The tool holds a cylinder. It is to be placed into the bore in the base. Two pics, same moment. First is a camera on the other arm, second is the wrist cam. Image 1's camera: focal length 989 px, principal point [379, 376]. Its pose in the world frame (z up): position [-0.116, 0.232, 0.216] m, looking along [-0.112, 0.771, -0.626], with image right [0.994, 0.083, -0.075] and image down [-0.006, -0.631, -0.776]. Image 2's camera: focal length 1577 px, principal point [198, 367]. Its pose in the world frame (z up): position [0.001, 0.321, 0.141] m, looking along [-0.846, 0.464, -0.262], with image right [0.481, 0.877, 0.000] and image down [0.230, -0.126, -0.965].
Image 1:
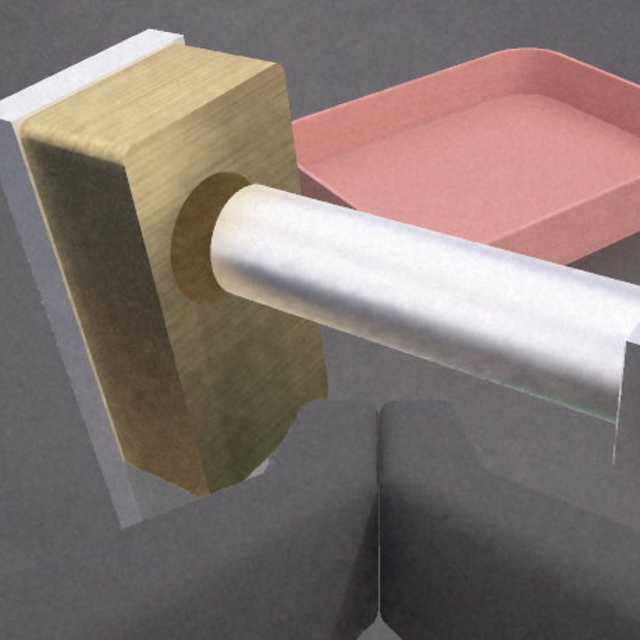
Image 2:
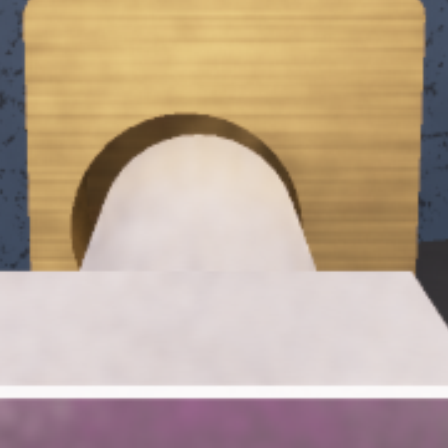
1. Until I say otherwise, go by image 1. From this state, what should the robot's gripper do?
It's lined up and straight, so push it straight in.
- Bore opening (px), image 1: [218, 238]
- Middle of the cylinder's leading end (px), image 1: [248, 240]
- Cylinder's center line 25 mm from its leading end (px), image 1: [342, 268]
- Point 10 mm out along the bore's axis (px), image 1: [253, 249]
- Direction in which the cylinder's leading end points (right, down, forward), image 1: [-0.83, -0.30, 0.47]
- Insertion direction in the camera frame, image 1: [-0.83, -0.30, 0.47]
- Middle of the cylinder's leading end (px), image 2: [198, 233]
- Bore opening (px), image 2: [186, 229]
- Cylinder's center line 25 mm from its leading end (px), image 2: [198, 274]
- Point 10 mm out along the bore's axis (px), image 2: [185, 244]
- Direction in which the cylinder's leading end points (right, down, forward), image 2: [0.00, -0.26, 0.97]
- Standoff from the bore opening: 0.008 m
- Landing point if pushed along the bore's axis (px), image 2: [198, 222]
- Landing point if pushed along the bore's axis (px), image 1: [222, 232]
